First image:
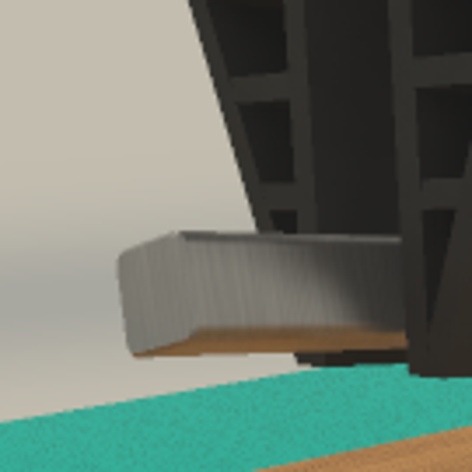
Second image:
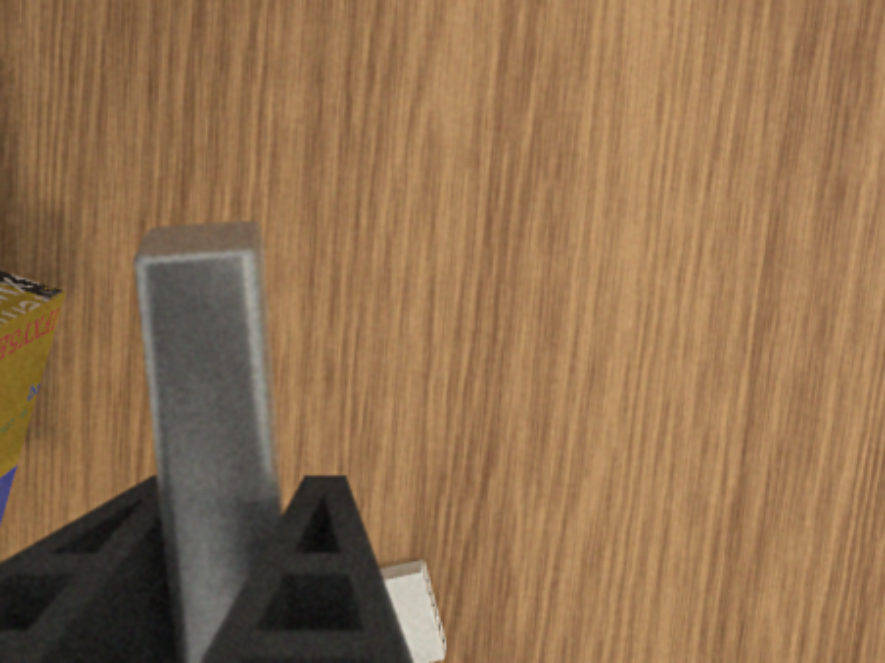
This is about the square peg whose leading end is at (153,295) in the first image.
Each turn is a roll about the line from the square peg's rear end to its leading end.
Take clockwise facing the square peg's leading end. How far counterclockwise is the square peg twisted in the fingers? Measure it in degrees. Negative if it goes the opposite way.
+14

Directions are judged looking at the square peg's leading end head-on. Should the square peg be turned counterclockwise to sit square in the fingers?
no

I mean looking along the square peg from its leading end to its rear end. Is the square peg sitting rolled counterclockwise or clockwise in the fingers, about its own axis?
counterclockwise
